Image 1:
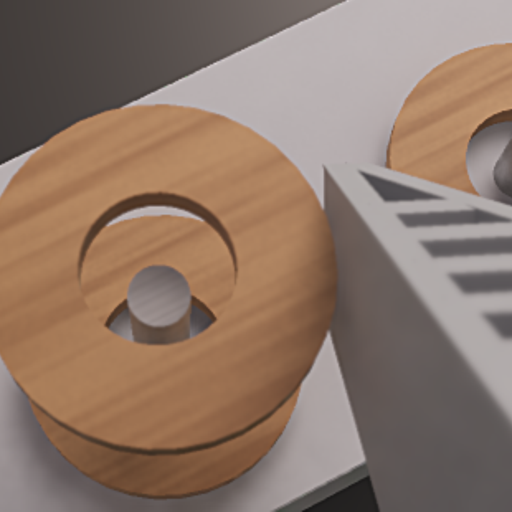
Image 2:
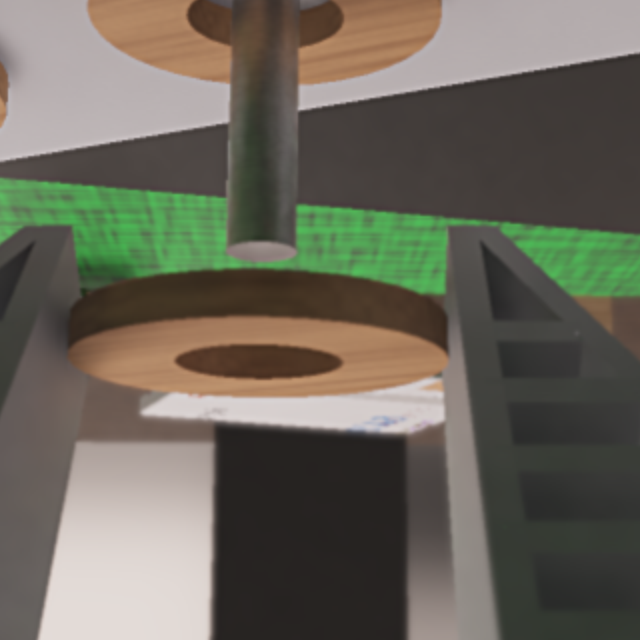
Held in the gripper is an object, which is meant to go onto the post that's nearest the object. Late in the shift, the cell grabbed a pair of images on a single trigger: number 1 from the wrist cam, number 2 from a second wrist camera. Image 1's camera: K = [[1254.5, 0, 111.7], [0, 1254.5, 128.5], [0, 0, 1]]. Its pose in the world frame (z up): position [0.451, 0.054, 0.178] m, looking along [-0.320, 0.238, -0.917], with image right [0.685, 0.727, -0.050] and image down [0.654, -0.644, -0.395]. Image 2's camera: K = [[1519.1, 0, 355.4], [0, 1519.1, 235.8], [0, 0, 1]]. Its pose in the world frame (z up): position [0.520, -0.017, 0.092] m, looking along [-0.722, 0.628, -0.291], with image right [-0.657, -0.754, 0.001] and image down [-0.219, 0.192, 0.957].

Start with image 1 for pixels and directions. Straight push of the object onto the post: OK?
Yes. It's lined up and straight, so slide it straight on.
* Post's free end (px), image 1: (158, 295)
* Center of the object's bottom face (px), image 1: (157, 279)
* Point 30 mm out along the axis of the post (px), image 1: (153, 194)
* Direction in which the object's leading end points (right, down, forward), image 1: [0.05, 0.40, 0.92]
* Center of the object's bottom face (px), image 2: (260, 317)
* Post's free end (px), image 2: (261, 252)
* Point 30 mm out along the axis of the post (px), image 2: (255, 584)
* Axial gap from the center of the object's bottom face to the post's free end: 6.3 mm
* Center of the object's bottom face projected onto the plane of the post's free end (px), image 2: (261, 251)
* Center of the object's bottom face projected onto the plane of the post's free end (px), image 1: (159, 296)
